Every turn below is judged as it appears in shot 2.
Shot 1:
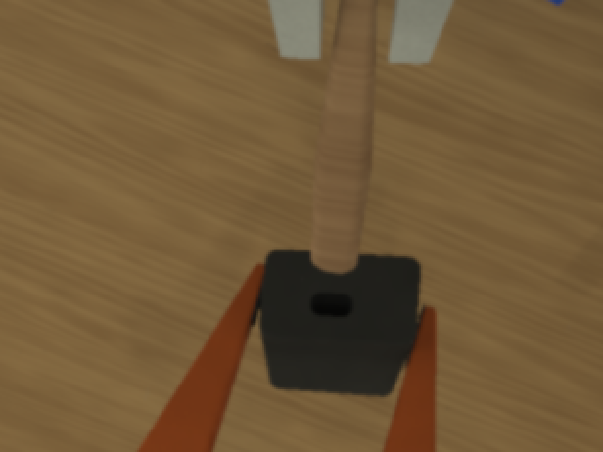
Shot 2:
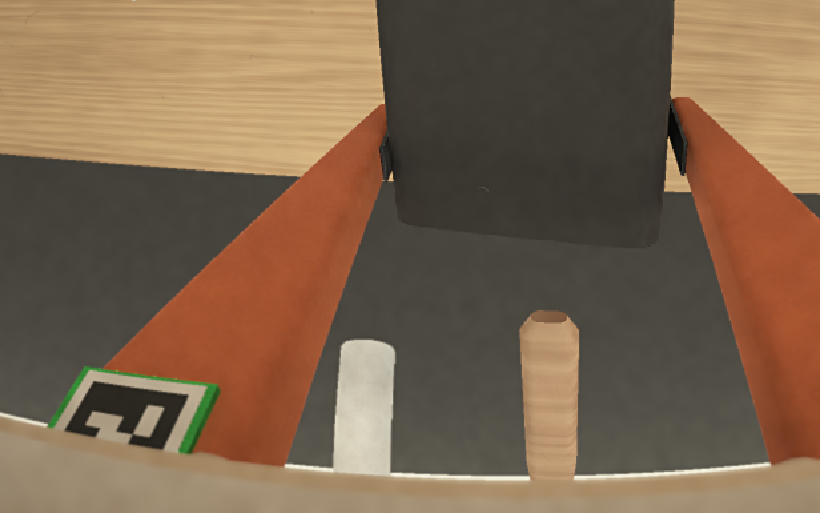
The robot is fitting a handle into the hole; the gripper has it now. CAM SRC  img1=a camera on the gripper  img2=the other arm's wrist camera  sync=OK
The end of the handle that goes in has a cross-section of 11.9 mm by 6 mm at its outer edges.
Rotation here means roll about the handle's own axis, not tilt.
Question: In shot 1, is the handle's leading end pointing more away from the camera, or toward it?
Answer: Away
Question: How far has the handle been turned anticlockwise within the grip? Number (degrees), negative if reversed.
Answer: +6
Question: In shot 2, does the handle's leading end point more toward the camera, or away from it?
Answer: Toward
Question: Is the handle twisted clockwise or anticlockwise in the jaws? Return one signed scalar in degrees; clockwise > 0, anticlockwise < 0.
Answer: -6
